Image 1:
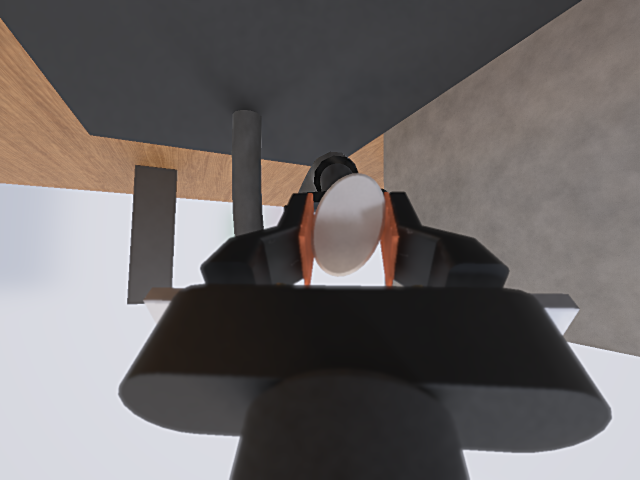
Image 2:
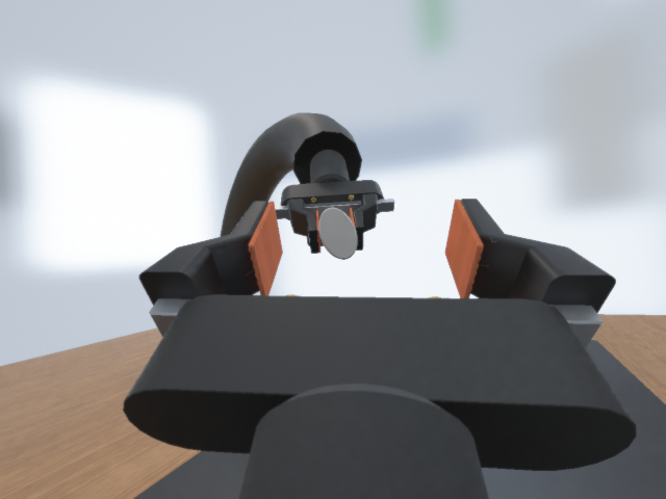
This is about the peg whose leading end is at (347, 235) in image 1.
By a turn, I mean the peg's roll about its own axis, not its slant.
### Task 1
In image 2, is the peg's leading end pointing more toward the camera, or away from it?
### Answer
Toward
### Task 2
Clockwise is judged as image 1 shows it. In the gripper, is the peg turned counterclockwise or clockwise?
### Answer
Clockwise
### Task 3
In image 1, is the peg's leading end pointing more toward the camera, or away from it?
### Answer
Away
